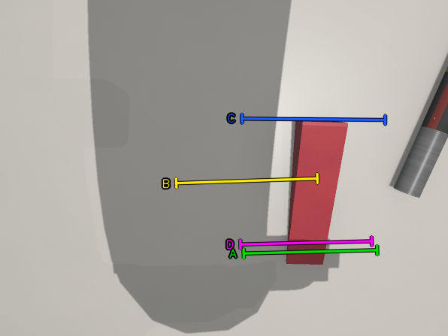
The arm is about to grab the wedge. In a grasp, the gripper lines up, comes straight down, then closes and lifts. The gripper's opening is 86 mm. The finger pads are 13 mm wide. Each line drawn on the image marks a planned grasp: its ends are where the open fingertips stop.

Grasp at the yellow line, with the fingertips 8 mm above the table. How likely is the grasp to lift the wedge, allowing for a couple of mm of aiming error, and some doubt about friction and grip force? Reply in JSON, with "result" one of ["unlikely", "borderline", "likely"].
{"result": "unlikely"}
